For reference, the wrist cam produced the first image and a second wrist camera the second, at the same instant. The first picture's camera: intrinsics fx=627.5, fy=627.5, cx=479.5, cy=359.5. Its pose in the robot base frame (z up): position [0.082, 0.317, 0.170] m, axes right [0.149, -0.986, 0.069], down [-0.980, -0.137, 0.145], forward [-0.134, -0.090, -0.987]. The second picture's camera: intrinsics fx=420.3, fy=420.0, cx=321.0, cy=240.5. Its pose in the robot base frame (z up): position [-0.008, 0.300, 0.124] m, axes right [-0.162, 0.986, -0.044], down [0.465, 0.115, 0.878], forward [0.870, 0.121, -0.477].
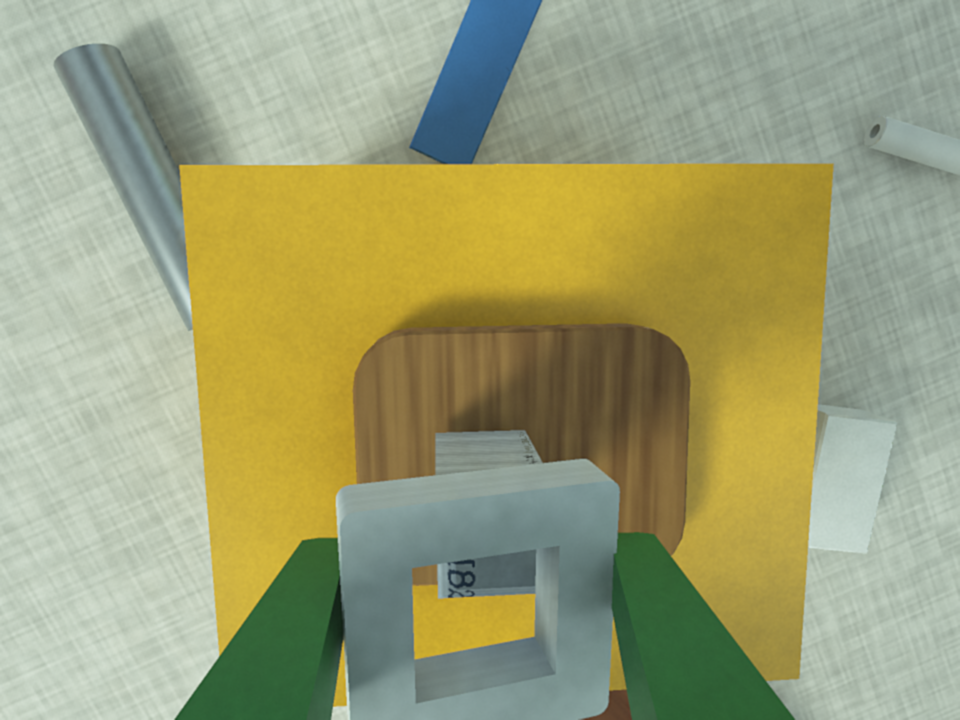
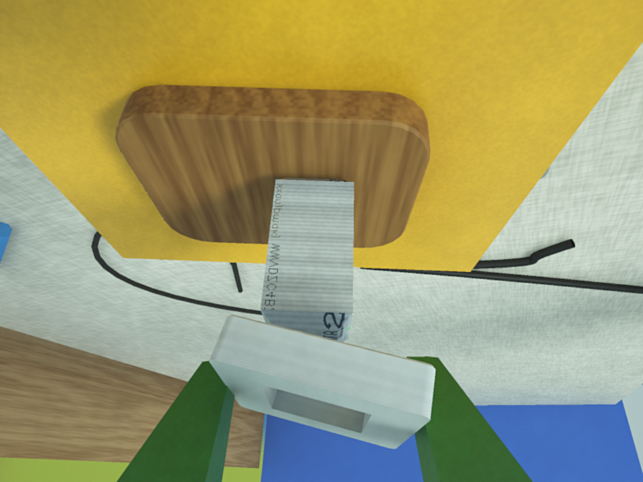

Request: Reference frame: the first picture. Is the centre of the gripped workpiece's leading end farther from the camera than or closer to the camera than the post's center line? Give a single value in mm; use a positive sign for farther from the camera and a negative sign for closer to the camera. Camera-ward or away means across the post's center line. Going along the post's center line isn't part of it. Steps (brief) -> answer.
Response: The first picture: leading end at (471, 588), post at (497, 549)
The second picture: leading end at (326, 369), post at (307, 338)
Let g be the gap along the axis, d the offset away from the first picture's camera, and s the offset to the right in the first picture
s ≈ -3.3 mm
In the first picture it looks 3.1 mm out along the axis: 0.43 g + 0.9 d + 0.05 s = 3.1
In the second picture it looks 4.1 mm out along the axis: 0.96 g - 0.26 d + 0.05 s = 4.1
Solving: g = 4.8 mm, d = 1.3 mm
So: 1.3
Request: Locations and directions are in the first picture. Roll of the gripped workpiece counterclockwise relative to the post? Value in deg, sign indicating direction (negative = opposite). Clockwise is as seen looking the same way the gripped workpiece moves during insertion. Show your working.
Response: Across its leading end, its midline runs from (341, 610) to (587, 569)
Matched to the post, that would run from (341, 610) to (587, 569)
So it's rolled about 0°
So: 0
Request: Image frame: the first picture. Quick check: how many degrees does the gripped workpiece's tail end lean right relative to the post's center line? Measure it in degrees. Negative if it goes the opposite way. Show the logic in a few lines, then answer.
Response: Leading end at (471, 588)
10 mm back along its center line: (502, 654)
If it were straight, that would be at (478, 649)
The difference has a component of 23.0 px right
At about 11.92 px/mm, that's 23.0 / 11.92 = 1.9 mm
Its tail end leans asin(1.9 / 10) = 11° that way, so its leading end points left
So: 11
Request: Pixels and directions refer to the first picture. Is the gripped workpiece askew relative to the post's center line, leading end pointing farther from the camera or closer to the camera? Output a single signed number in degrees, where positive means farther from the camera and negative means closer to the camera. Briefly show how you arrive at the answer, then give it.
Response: If it were straight, the gripped workpiece would be seen about 29° from end-on
It's seen about 36° from end-on
Its tail end leans 36 - 29 = 7° farther from the camera, so its leading end points closer to the camera
So: -7
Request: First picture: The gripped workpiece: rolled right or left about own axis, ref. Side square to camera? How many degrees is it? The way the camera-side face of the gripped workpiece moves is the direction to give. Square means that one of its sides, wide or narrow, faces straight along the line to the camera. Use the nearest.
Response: 22 degrees right
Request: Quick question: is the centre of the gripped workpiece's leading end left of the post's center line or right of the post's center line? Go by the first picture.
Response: Left
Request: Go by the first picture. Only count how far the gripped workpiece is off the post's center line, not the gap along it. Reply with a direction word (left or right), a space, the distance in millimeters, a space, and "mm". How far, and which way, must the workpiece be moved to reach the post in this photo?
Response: right 3.3 mm
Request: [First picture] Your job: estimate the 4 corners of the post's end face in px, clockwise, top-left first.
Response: (454, 511), (538, 507), (538, 585), (456, 589)
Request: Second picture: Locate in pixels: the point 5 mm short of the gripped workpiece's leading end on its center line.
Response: (317, 405)
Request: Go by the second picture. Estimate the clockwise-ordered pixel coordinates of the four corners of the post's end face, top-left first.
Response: (274, 328), (337, 331), (335, 347), (280, 344)
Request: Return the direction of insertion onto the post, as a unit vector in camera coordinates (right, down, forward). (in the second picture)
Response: [0.04, -0.88, 0.48]
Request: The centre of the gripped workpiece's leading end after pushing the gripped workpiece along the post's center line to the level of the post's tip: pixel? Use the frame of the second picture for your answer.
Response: (327, 335)
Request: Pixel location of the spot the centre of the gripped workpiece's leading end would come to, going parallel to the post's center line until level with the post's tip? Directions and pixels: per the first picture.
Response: (468, 566)
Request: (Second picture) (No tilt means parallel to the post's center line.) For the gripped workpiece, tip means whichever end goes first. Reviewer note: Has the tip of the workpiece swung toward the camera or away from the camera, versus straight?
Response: The tip has swung 4° away from the camera.
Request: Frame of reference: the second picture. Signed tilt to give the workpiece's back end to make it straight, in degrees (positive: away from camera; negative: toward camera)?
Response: +4°
